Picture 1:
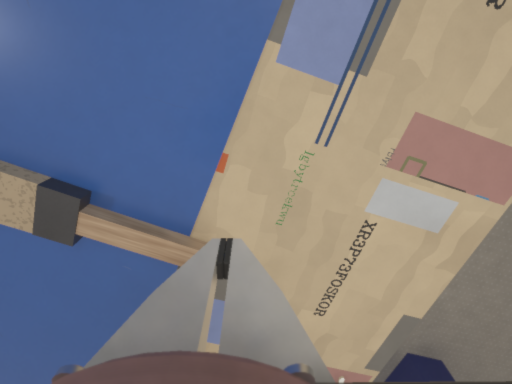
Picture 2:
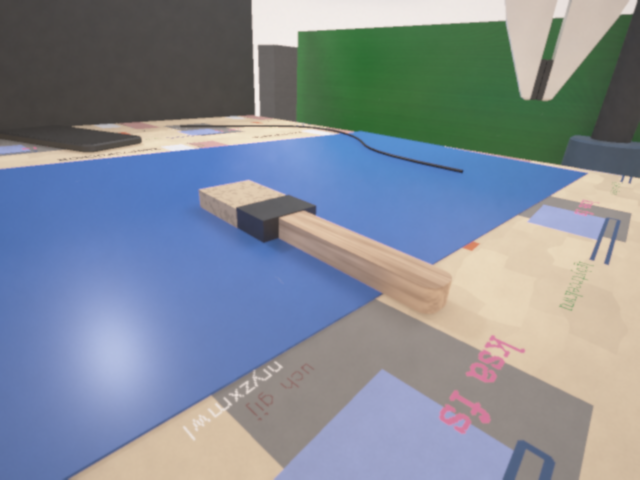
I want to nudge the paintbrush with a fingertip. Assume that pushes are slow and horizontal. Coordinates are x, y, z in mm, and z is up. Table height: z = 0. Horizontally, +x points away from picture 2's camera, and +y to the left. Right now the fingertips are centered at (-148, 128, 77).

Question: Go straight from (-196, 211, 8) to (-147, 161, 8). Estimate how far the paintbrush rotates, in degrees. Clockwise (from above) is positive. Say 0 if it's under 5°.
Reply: -31
